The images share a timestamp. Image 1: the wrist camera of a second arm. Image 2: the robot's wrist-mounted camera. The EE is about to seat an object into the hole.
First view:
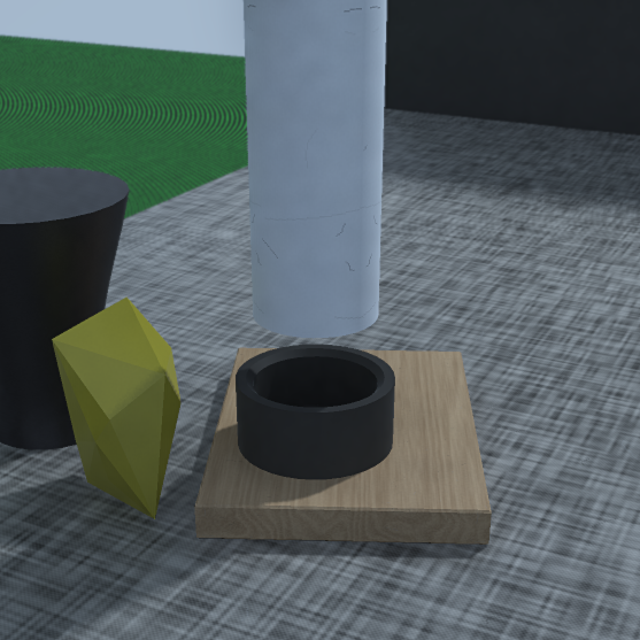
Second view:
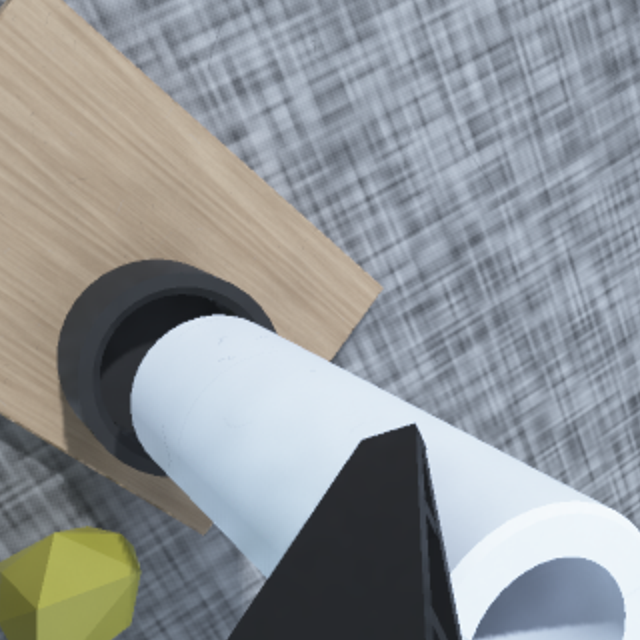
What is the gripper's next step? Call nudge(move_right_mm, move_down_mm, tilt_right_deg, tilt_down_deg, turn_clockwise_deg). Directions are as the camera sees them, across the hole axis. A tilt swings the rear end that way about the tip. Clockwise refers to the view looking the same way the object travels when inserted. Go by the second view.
nudge(-0.4, -0.2, 0, 0, 0)
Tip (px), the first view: (315, 313)
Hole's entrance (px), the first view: (315, 376)
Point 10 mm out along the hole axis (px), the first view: (315, 345)
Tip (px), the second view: (217, 400)
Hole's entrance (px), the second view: (186, 378)
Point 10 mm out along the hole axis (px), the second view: (199, 388)
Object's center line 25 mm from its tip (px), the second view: (259, 432)
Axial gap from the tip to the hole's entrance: 21 mm
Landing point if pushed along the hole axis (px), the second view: (187, 378)
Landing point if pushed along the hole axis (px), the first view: (315, 376)
